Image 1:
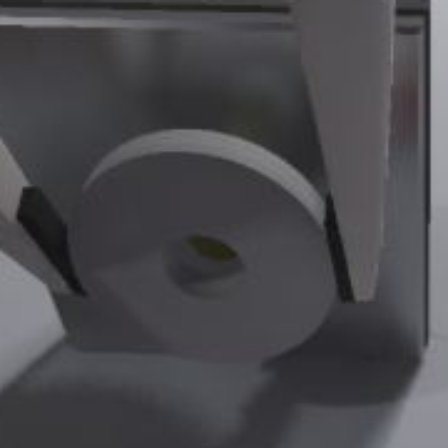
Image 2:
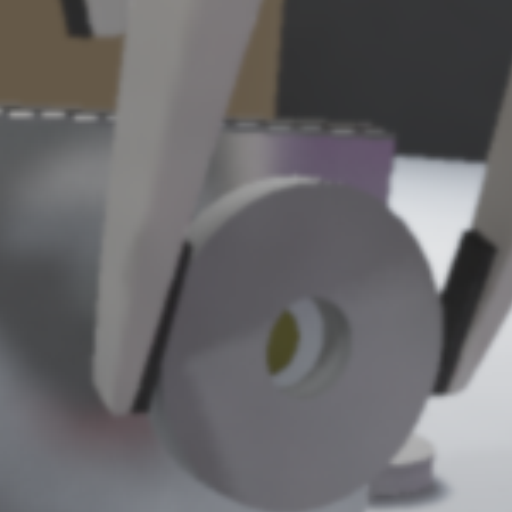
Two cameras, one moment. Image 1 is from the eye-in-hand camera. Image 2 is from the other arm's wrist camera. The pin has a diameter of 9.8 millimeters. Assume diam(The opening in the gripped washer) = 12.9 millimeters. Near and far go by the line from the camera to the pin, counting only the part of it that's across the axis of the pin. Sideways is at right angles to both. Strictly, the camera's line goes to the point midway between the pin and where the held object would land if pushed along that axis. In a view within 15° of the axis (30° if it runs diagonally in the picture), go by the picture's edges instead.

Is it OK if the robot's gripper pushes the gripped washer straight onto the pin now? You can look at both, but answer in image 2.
Yes. It's lined up and straight, so push it straight on.
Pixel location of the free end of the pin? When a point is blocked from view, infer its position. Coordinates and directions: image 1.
(216, 237)
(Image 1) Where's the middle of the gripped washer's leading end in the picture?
(212, 244)
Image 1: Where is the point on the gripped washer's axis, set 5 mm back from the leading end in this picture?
(206, 262)
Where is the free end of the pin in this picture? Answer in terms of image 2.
(268, 340)
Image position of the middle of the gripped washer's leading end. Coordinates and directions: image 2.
(281, 338)
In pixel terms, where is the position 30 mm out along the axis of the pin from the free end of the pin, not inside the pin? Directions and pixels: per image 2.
(402, 390)
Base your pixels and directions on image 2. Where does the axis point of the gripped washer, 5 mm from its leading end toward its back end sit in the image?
(303, 346)
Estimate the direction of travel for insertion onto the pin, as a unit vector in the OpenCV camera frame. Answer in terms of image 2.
[-0.50, -0.10, 0.86]
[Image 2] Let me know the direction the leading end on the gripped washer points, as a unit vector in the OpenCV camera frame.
[-0.52, -0.10, 0.85]
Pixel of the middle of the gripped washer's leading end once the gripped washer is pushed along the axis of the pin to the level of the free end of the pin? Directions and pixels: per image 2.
(269, 334)
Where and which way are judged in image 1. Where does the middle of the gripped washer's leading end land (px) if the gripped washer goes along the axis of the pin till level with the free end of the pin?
(216, 233)
